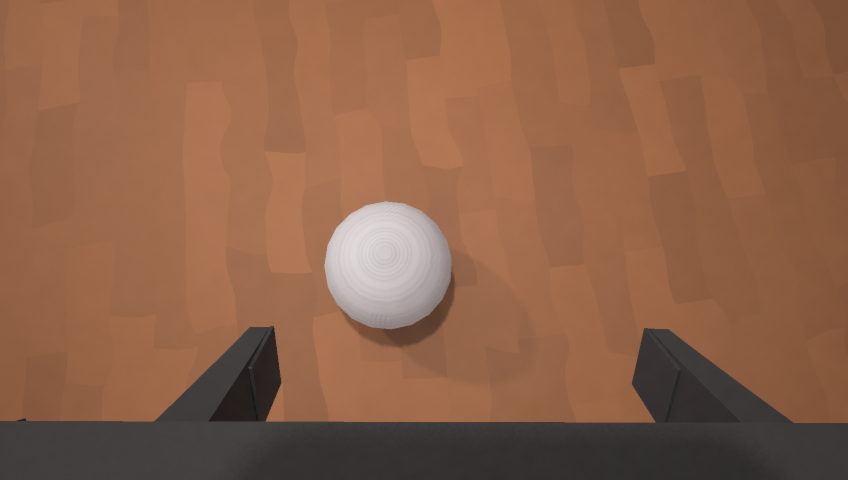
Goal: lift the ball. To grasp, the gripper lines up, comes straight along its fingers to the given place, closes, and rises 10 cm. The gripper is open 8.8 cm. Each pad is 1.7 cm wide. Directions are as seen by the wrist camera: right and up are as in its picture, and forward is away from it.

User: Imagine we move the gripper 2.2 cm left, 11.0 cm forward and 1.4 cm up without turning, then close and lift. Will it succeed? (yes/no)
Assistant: yes

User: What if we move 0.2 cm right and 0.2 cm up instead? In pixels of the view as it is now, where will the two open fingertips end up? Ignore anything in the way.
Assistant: (284, 345) and (643, 346)

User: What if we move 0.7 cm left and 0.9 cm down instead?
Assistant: (247, 392) and (607, 393)

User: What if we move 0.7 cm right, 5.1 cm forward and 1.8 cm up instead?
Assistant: (344, 268) and (593, 270)

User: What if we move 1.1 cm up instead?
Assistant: (278, 310) and (637, 312)

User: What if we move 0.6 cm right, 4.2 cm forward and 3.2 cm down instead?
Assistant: (334, 418) and (598, 419)

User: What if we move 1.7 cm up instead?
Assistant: (278, 284) and (637, 286)

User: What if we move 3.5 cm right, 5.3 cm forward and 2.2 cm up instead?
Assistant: (422, 256) and (667, 257)
